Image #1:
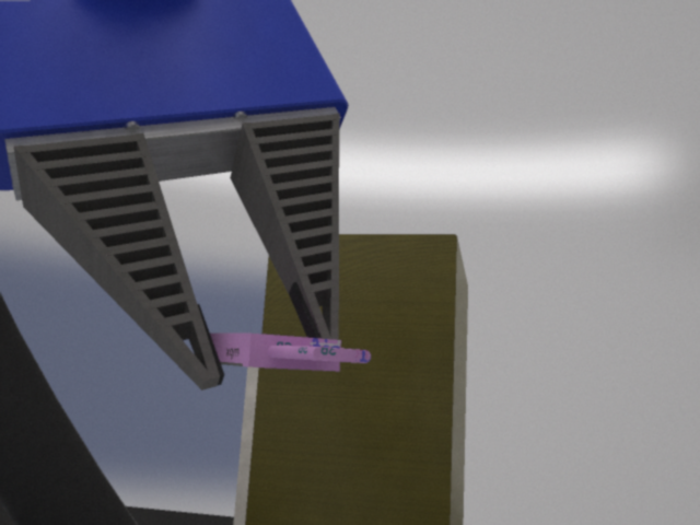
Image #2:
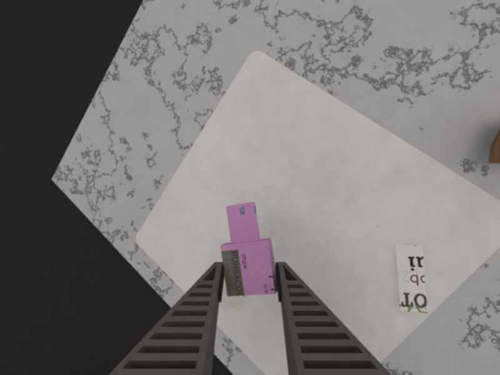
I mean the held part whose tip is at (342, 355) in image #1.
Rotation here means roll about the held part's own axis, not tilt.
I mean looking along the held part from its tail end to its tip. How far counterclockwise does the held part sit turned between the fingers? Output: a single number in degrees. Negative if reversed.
18

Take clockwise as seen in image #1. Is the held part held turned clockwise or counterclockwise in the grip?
Clockwise

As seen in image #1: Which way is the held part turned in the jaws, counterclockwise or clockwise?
Clockwise

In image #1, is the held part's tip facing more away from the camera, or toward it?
Toward

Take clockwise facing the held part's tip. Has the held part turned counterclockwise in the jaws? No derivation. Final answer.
No
